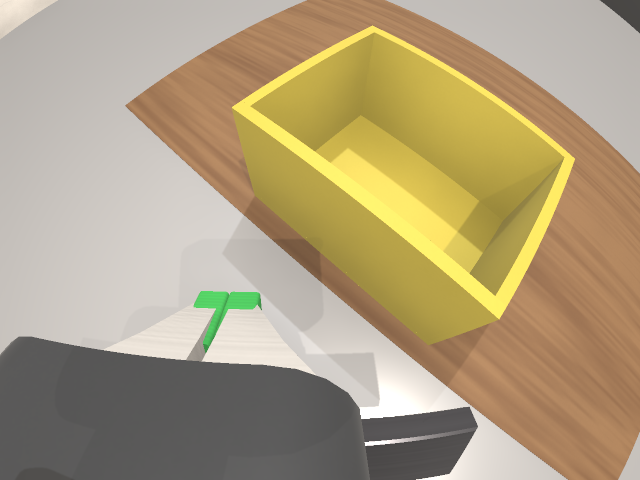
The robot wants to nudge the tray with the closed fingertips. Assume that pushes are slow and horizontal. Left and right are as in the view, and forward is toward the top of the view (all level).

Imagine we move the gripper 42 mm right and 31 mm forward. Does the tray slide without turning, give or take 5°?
Yes.

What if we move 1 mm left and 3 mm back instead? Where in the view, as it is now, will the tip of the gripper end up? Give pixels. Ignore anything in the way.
(227, 309)

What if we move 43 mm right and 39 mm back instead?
(366, 426)
